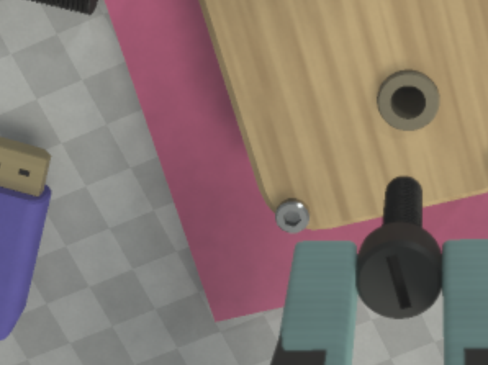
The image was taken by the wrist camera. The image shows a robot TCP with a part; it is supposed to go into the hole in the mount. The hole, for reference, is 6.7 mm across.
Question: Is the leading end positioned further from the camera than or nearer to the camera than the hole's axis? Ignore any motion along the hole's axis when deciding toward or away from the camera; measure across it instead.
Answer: further
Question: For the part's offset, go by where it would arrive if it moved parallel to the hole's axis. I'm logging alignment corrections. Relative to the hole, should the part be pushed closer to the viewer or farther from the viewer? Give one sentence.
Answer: It should be pushed closer to the viewer.
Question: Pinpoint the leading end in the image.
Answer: (403, 192)
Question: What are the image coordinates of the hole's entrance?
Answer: (408, 102)
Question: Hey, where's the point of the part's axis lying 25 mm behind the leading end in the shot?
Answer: (399, 272)
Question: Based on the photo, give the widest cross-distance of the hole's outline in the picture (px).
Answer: 36 px
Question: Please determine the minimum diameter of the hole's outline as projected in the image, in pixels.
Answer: 33 px
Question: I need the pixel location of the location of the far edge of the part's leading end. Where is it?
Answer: (402, 209)
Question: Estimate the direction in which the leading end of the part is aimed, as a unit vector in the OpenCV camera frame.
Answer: [-0.01, -0.26, 0.97]
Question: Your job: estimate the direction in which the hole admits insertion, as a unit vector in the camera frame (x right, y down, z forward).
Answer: [-0.01, -0.26, 0.97]
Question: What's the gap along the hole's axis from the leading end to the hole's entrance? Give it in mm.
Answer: 33.5 mm
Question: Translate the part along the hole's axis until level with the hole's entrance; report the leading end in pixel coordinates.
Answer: (408, 117)
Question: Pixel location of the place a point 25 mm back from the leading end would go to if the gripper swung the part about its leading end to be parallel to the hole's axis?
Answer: (399, 272)
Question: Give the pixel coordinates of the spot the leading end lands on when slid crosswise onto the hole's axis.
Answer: (403, 174)
